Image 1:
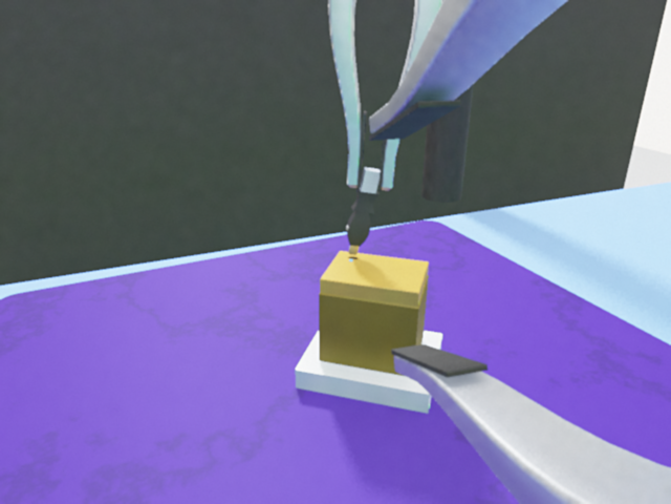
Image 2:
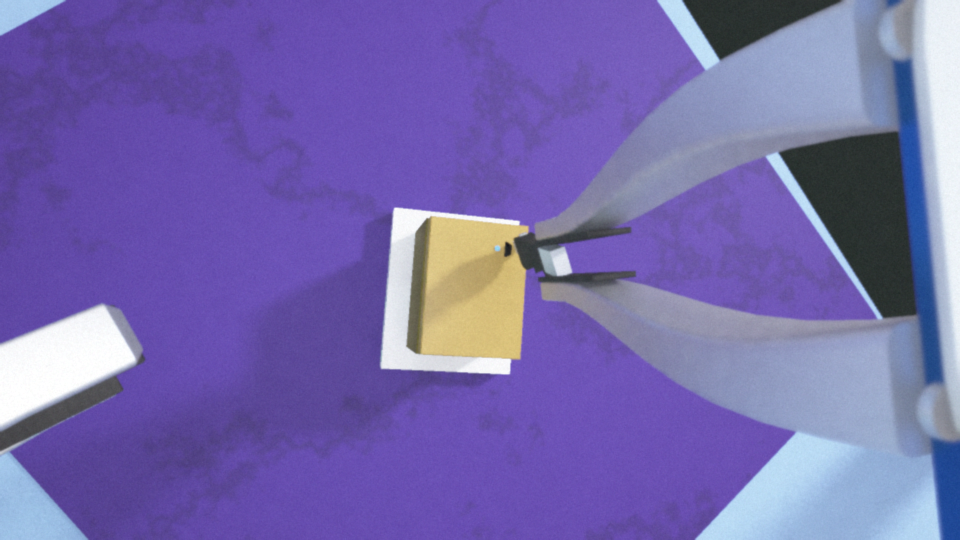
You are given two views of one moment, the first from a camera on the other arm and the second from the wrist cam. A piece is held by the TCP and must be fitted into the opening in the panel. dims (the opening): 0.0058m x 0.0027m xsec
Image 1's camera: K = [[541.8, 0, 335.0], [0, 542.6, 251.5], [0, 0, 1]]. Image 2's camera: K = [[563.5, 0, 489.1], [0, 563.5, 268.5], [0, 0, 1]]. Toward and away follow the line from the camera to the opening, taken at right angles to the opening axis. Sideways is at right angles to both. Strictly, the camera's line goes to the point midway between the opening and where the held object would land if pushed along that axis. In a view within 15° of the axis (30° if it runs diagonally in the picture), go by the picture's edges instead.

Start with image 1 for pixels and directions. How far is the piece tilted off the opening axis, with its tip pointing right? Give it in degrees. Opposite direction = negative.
-11
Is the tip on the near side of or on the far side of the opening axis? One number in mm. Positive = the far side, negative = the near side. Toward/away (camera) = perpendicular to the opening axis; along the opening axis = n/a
3.0
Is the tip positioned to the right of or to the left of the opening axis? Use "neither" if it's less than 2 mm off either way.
neither
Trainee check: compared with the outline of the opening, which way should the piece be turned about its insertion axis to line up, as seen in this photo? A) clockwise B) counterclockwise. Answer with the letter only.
A
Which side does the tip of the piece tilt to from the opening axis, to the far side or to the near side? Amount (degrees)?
3 degrees to the far side
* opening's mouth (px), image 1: (353, 257)
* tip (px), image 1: (352, 253)
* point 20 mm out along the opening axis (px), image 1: (353, 223)
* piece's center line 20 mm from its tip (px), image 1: (360, 221)
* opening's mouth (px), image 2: (508, 249)
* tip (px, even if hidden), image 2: (516, 246)
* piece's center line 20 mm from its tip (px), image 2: (532, 252)
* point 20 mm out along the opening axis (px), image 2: (523, 243)
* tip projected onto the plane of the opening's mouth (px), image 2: (515, 246)
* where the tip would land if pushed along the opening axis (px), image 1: (352, 255)
